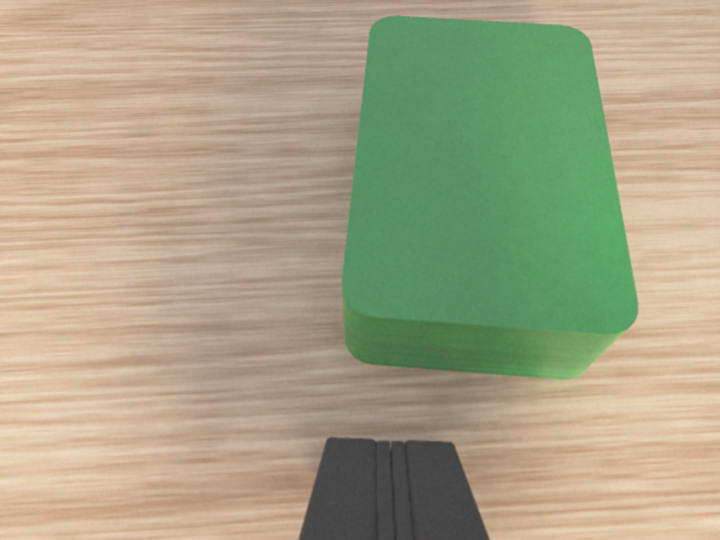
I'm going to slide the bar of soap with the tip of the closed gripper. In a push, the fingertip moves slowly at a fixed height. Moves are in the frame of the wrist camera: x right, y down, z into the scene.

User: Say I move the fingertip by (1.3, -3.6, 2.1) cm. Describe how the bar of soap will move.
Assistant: It slides along with almost no turn.
